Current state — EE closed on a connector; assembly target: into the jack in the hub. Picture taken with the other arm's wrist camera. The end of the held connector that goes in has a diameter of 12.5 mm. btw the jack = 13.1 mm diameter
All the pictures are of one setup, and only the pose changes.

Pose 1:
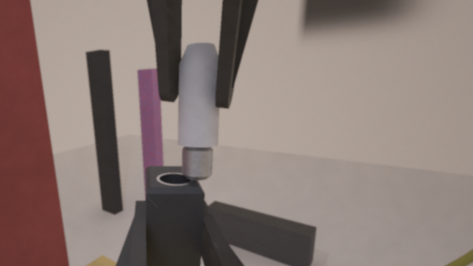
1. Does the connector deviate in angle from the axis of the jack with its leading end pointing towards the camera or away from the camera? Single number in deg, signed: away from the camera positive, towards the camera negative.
-5
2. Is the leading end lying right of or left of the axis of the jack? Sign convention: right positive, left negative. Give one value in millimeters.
8.9
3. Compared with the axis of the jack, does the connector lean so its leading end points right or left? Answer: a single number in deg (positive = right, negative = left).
1
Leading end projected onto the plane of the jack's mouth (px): x=196, y=178
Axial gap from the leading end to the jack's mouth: 0.6 mm

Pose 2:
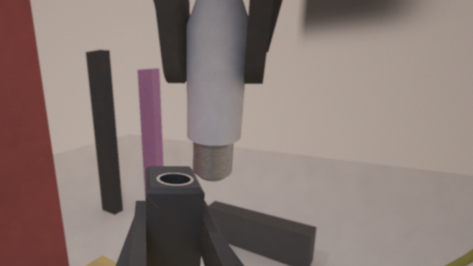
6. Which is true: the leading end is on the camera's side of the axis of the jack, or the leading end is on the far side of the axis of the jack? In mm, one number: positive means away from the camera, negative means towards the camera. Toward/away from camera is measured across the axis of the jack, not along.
-21.0
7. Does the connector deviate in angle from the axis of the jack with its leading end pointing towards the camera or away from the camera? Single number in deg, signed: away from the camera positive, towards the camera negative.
10
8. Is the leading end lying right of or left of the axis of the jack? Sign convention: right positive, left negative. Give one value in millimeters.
13.4
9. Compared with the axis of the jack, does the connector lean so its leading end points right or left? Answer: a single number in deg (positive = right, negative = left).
2
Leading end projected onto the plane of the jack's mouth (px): x=210, y=202
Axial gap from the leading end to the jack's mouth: 9.8 mm

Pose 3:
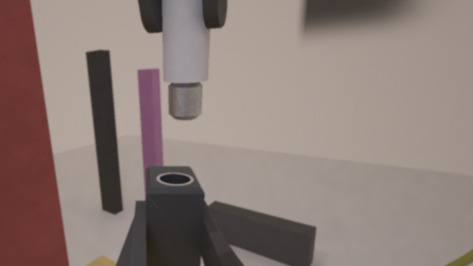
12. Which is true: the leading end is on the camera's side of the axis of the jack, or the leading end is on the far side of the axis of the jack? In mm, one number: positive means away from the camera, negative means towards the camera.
-2.9
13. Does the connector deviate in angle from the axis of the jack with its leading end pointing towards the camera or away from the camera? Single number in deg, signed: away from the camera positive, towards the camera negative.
6
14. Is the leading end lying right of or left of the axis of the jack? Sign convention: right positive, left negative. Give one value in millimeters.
3.1
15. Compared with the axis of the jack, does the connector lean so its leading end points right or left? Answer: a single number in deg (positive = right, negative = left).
1
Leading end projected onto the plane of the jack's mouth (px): x=182, y=181
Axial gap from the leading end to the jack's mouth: 26.2 mm

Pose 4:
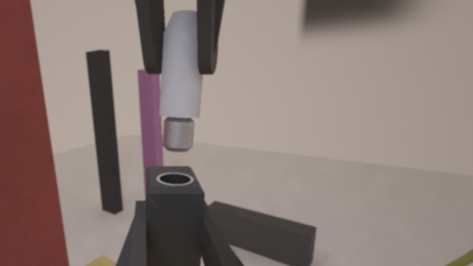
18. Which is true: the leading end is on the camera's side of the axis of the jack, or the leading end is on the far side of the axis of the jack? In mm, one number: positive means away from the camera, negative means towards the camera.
2.3
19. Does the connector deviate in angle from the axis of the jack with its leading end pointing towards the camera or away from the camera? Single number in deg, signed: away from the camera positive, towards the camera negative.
-4
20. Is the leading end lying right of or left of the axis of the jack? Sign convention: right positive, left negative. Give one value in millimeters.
0.6
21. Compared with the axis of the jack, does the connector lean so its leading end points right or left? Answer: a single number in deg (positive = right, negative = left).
-2
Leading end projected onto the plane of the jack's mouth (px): x=176, y=177
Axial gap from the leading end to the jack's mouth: 11.8 mm

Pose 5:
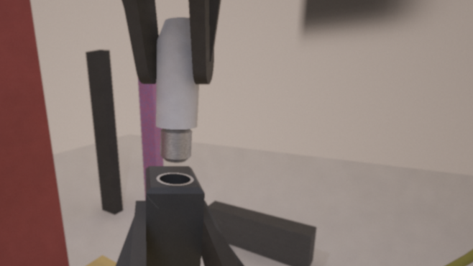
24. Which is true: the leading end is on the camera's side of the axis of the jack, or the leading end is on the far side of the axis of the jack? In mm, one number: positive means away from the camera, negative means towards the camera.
-0.2
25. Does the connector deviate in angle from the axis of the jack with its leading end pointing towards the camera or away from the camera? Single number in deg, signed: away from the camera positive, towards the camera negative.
0
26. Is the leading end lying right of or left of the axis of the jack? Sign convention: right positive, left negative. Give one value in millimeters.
0.0
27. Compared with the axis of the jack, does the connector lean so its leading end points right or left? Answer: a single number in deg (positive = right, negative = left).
0
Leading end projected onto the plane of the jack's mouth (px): x=174, y=179
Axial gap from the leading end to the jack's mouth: 8.4 mm

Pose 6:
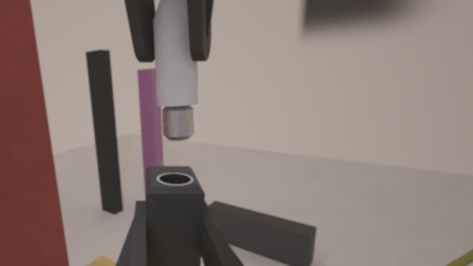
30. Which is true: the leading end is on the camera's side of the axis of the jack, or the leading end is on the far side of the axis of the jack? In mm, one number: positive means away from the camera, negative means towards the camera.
3.0
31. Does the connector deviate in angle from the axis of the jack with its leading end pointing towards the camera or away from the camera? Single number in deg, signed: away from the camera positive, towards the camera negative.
-1
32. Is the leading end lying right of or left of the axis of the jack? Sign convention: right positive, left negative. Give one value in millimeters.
0.9
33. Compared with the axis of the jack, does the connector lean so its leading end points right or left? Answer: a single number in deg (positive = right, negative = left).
3
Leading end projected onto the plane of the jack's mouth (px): x=177, y=176
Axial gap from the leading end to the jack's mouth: 16.6 mm
